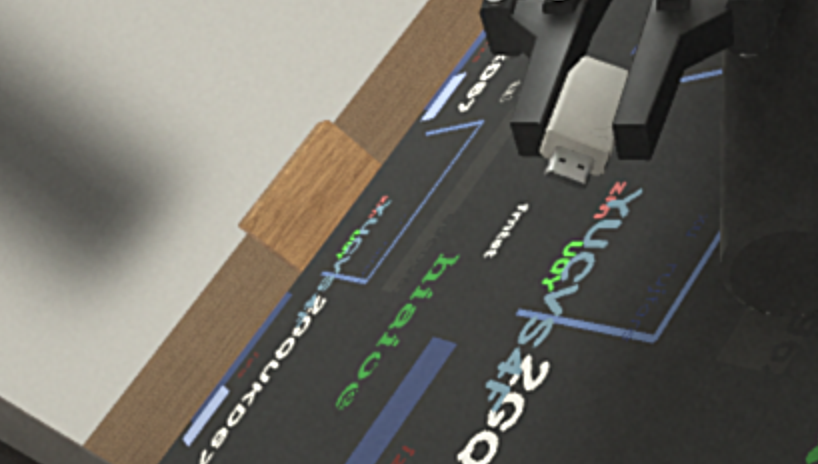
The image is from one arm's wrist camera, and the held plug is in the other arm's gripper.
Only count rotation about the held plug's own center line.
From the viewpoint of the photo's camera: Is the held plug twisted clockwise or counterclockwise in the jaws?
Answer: clockwise
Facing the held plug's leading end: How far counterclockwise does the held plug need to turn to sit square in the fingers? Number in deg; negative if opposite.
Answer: 24
